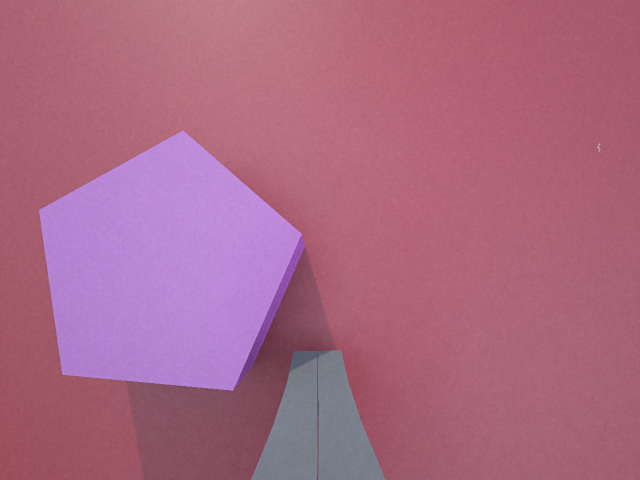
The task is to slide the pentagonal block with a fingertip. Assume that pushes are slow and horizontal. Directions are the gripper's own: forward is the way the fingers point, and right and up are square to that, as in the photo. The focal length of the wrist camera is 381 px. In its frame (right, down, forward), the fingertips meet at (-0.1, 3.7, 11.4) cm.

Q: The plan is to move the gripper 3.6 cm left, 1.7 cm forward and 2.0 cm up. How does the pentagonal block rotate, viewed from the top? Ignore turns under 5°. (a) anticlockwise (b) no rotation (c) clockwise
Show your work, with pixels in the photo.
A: The push goes from (317, 362) to (201, 273).
In the photo, it goes mostly left.
The center of mass is at (183, 267). Projected to the push's height, it's at (192, 268).
The push's line passes through the center of mass.
Pushing left, through the center of mass, slides it with almost no turn.
Answer: b
